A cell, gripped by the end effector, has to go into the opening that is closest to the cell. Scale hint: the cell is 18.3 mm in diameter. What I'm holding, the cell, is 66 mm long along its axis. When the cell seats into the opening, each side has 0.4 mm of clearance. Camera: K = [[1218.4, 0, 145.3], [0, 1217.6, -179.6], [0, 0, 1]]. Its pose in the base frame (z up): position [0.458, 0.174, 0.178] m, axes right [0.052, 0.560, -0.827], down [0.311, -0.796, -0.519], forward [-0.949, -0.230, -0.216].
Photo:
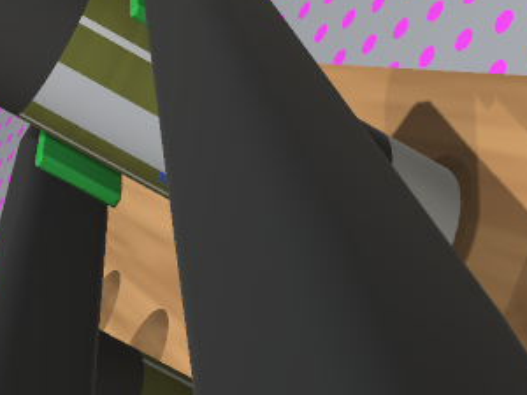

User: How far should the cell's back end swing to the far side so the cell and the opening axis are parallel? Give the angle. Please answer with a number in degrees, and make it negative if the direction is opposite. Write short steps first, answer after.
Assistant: Tip at (414, 241)
50 mm back along its center line: (41, 33)
If it were straight, that would be at (42, 33)
The difference has a component of 0.6 px to the far side
At about 1.27 px/mm, that's 0.6 / 1.27 = 0.5 mm
Its back end leans asin(0.5 / 50) = 1° that way, so its tip points to the near side
So: -1
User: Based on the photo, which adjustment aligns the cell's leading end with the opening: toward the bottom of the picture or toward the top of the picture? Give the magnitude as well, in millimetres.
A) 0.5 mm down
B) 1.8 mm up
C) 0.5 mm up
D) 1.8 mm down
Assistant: B
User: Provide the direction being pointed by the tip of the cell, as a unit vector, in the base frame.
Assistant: [0.09, 0.05, -0.99]
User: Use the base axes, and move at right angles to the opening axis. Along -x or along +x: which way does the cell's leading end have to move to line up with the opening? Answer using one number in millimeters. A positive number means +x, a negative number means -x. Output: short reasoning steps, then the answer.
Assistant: Move toward the bottom of the picture ≈ -1.8 mm, along [0.42, -0.91, -0.01]
Move to the far side ≈ 4.2 mm, along [-0.91, -0.41, -0.09]
x: -1.8 × 0.42 + 4.2 × -0.91 = -4.6 mm
So: -4.6
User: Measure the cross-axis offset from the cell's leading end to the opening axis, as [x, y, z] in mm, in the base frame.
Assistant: [-4.6, -0.1, -0.4]
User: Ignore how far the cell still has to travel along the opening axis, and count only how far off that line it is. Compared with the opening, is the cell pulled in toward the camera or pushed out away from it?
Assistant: Pulled in
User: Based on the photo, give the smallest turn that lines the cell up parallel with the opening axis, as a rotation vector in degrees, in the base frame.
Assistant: [0, 0, 0]
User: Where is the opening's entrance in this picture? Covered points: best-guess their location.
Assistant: (421, 227)
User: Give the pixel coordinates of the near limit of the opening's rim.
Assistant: (457, 247)
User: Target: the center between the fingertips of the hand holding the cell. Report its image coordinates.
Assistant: (126, 50)
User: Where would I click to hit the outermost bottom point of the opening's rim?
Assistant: (386, 301)
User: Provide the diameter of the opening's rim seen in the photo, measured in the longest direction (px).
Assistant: 161
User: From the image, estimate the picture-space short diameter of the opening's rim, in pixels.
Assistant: 76
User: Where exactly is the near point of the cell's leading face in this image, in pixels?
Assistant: (448, 261)
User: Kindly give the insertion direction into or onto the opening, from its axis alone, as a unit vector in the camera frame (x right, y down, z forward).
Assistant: [0.85, 0.51, 0.13]
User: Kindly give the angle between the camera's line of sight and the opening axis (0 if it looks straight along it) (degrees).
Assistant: 63
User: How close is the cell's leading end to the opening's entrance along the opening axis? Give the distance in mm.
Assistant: 2.2 mm
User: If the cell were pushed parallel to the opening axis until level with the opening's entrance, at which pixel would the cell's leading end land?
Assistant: (430, 250)
